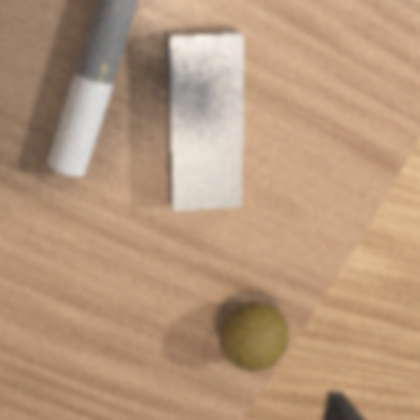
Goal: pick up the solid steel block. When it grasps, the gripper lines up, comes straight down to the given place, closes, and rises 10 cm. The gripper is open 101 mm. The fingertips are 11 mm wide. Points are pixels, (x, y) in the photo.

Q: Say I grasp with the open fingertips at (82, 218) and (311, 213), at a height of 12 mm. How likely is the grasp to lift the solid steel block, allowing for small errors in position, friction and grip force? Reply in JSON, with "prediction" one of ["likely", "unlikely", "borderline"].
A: {"prediction": "borderline"}
